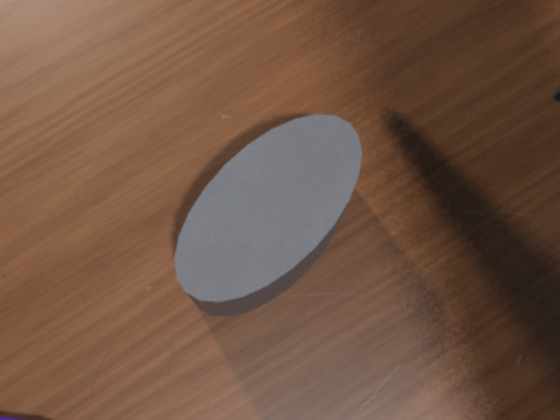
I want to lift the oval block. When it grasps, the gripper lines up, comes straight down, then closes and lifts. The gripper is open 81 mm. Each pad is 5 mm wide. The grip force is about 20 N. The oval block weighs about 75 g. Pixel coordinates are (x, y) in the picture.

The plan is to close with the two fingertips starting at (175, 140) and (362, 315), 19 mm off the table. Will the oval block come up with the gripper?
Yes
